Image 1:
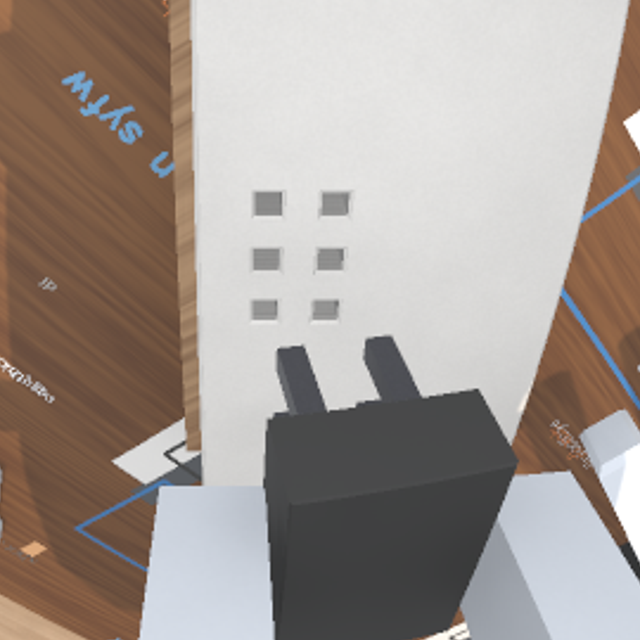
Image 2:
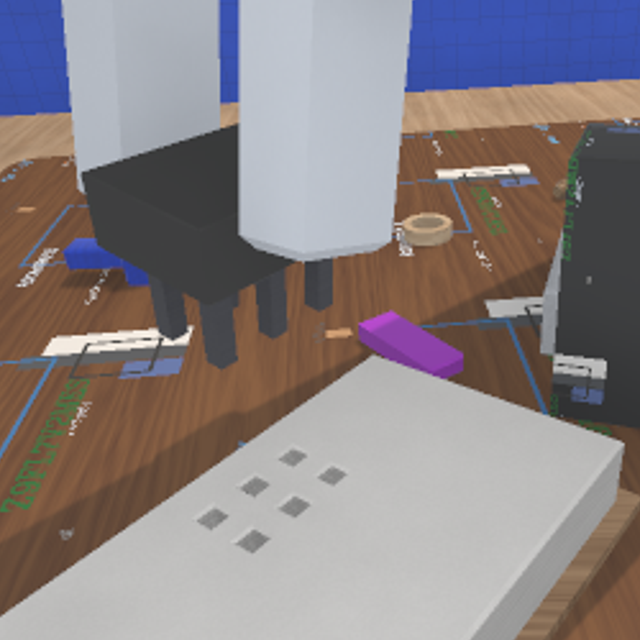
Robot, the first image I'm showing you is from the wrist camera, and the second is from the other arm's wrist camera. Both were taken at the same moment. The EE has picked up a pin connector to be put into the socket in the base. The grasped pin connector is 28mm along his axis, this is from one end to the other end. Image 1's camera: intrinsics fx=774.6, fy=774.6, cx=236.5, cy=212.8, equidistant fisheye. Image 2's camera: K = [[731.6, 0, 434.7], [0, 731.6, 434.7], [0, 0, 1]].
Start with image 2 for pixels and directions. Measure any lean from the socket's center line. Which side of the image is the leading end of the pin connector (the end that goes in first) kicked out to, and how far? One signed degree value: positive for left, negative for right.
6°

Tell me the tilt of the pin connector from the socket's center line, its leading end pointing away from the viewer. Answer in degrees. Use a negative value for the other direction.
7

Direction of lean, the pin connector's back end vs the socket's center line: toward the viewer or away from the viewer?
toward
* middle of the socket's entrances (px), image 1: [298, 261]
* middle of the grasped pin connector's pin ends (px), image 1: [326, 415]
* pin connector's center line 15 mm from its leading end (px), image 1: [355, 495]
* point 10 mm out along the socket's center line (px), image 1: [302, 294]
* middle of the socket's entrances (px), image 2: [274, 494]
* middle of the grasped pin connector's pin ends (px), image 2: [249, 318]
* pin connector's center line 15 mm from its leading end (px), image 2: [242, 242]
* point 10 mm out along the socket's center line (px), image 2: [265, 457]
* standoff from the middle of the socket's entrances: 41.5 mm
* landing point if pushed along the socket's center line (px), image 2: [285, 489]
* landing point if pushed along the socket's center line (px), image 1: [305, 251]
